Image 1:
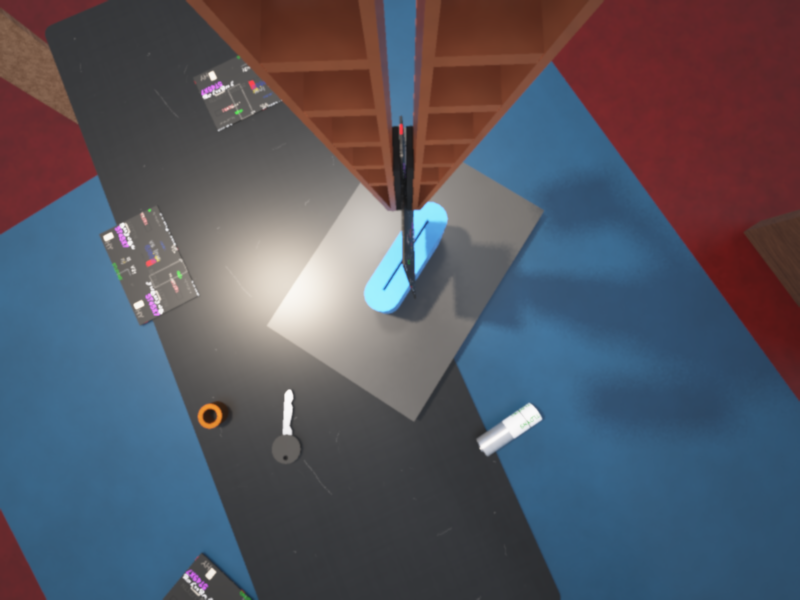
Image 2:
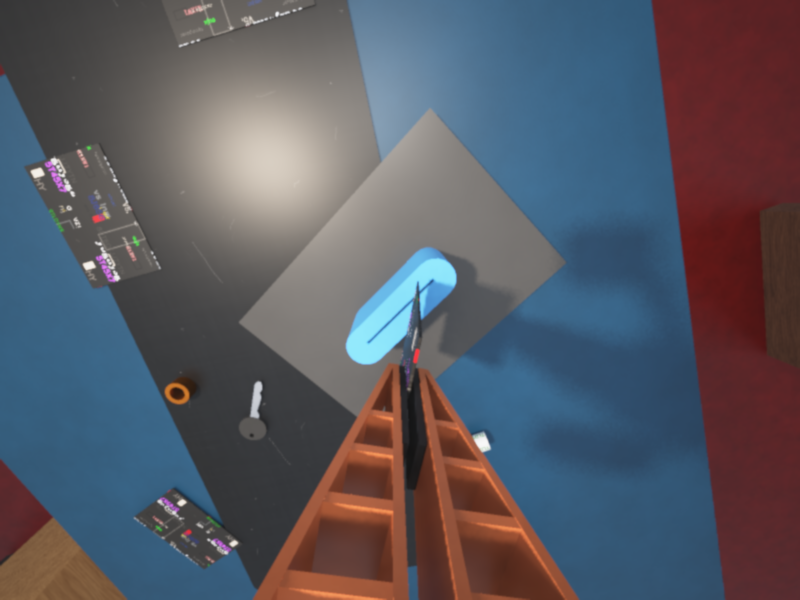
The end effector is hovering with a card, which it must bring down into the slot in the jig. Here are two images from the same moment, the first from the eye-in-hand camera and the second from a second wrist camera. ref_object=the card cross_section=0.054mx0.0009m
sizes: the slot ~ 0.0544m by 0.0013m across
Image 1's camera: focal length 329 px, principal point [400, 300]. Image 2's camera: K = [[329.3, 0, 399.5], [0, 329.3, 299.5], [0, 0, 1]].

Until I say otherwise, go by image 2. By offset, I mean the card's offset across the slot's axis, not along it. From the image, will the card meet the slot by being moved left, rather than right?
Yes
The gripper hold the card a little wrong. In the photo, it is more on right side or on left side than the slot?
Right side
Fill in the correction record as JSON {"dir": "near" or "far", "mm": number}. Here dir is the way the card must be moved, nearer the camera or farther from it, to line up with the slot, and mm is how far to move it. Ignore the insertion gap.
{"dir": "near", "mm": 4.3}
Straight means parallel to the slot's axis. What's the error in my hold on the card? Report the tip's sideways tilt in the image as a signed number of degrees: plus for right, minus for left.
3°
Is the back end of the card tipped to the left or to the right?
left
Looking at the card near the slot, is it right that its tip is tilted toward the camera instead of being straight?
No
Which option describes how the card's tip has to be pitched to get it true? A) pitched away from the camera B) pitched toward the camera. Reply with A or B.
B
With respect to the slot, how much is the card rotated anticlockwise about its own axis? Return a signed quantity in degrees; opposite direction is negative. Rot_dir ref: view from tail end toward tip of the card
33
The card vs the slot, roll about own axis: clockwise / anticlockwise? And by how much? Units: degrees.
Anticlockwise, 33°
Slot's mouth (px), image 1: [406, 254]
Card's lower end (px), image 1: [414, 254]
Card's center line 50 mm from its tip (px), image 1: [408, 225]
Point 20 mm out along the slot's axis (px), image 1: [406, 247]
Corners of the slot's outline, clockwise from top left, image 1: [426, 220], [428, 221], [385, 289], [383, 288]
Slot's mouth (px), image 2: [400, 312]
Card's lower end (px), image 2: [407, 330]
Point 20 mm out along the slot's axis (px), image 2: [400, 325]
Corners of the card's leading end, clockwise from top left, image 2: [416, 283], [418, 283], [399, 373], [397, 373]
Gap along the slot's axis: 16.7 mm
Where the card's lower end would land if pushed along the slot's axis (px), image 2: [406, 319]
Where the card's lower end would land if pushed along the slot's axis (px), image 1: [413, 259]
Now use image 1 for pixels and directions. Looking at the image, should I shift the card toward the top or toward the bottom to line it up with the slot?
Shift it toward the top of the image.
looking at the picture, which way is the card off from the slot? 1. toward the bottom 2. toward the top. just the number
1
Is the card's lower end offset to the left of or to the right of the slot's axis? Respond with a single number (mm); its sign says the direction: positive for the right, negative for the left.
4.7
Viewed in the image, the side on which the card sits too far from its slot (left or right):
Right
